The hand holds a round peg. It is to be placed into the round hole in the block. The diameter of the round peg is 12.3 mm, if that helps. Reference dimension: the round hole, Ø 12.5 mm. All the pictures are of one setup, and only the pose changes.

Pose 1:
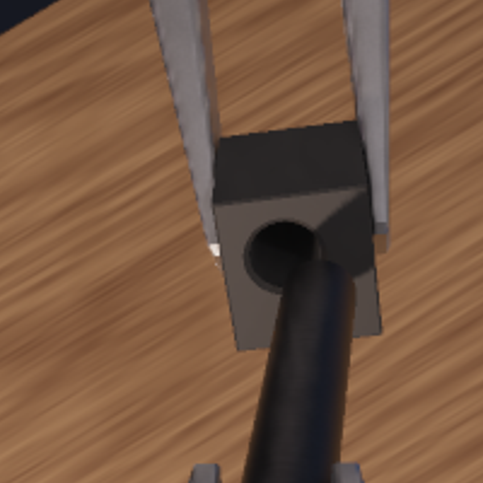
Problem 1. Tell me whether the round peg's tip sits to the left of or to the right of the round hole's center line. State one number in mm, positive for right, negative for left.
5.6
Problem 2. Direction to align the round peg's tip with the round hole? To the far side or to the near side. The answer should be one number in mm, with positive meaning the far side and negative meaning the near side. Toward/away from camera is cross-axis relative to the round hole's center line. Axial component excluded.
-1.5
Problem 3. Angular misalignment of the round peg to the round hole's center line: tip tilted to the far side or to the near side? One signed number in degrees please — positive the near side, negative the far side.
0.4

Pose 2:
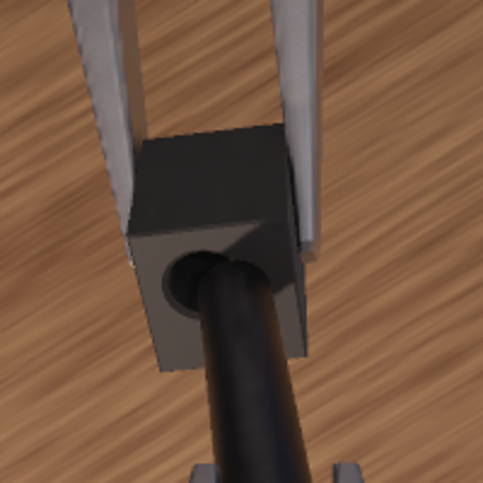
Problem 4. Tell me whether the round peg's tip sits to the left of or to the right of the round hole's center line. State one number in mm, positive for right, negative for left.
5.1
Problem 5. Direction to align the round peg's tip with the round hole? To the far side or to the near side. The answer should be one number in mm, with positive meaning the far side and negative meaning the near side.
1.3
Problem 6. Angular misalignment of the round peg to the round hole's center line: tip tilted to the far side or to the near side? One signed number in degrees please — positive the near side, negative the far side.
-7.9

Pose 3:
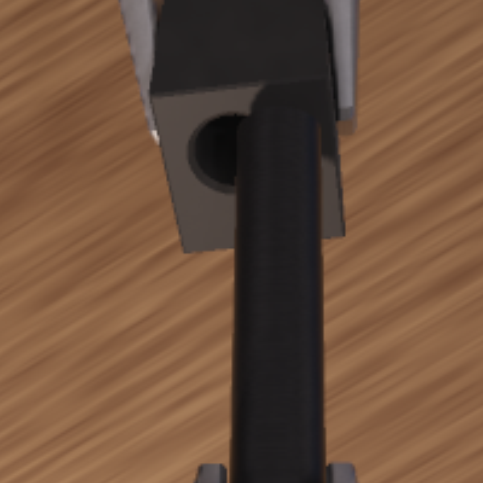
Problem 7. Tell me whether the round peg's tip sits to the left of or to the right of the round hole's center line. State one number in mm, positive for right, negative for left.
6.5
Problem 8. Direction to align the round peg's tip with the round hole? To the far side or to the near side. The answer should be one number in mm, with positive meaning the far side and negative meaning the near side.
6.3
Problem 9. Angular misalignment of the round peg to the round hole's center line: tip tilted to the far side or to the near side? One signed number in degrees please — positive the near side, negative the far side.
22.0
